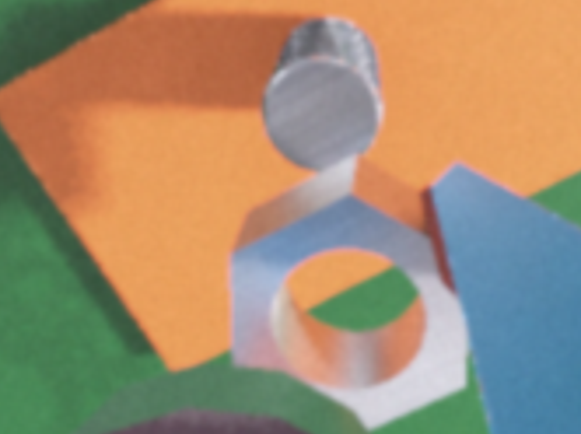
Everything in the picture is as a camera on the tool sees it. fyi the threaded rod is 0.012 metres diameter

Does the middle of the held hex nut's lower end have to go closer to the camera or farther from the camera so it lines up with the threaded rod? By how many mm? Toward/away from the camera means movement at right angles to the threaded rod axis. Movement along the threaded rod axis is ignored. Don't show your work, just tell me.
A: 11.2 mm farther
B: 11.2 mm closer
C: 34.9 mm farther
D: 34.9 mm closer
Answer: B
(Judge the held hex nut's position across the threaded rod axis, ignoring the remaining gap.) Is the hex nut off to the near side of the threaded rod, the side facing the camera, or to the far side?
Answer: far
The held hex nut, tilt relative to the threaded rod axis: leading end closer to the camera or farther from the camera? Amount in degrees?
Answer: 1.6 deg closer
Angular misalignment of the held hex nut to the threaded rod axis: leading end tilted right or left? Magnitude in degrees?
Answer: 2.2 deg right
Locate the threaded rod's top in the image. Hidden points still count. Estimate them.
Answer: [321, 116]
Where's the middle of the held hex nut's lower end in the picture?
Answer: [354, 269]
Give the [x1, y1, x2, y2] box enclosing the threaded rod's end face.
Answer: [262, 57, 380, 172]
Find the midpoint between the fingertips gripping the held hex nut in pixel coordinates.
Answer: [359, 306]
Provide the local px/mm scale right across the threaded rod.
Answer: 10.4
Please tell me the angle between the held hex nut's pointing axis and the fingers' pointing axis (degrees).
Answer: 4.5
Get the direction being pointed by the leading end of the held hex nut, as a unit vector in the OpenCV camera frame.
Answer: [0.04, -0.34, 0.94]
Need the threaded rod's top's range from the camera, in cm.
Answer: 10.1 cm
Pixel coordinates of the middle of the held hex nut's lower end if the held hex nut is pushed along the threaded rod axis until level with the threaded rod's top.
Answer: [355, 228]
